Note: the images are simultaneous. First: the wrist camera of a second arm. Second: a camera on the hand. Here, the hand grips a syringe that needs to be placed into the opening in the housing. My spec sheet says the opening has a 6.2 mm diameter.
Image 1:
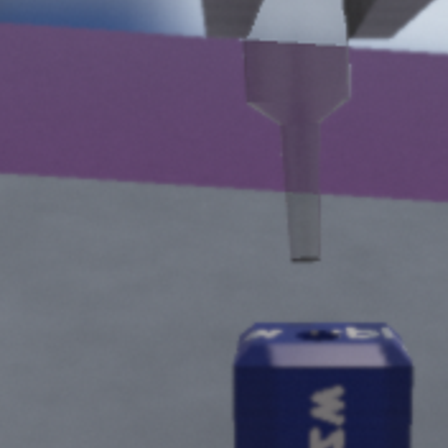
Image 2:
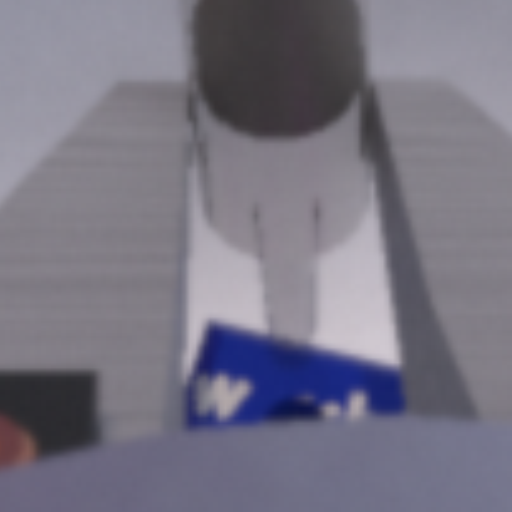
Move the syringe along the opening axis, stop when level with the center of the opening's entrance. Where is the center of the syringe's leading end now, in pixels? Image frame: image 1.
(305, 328)
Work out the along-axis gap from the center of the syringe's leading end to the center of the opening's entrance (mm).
9.7 mm
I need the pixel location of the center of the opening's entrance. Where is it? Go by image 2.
(296, 428)
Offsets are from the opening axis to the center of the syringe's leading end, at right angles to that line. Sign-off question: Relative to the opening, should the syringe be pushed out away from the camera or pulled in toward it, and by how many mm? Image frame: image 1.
In toward the camera, 4.3 mm
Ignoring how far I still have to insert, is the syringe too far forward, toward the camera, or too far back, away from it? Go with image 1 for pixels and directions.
It's too far back.
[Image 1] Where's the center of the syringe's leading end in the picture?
(305, 260)
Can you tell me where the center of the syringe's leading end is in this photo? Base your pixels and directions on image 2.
(292, 327)
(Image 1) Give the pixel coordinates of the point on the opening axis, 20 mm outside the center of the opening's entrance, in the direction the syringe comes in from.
(318, 186)
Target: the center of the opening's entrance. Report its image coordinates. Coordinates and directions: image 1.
(317, 335)
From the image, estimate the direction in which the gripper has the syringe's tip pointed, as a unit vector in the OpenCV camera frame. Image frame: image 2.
[0.08, 0.68, 0.73]
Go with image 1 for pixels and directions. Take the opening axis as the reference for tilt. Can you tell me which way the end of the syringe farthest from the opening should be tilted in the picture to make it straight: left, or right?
Right
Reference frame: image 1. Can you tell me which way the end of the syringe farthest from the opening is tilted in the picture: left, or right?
Left
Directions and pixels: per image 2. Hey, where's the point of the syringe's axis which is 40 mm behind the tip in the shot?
(277, 42)
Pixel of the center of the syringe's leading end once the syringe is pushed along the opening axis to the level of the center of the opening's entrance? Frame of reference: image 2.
(289, 382)
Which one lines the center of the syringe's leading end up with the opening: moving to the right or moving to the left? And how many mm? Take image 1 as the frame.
Right, 1.8 mm
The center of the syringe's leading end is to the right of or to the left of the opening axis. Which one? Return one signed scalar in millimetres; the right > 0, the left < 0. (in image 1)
-1.8
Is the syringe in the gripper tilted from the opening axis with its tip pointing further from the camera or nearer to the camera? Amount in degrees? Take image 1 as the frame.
Further, 1 deg
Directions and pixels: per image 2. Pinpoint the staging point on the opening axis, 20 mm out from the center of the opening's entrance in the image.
(301, 311)
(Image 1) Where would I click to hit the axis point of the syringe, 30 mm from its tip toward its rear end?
(295, 29)
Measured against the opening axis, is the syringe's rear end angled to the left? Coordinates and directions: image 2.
Yes
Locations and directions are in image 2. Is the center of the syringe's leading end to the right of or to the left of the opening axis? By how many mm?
Left, 0.7 mm
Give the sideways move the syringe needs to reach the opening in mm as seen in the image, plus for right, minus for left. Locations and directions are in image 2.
+0.7 mm
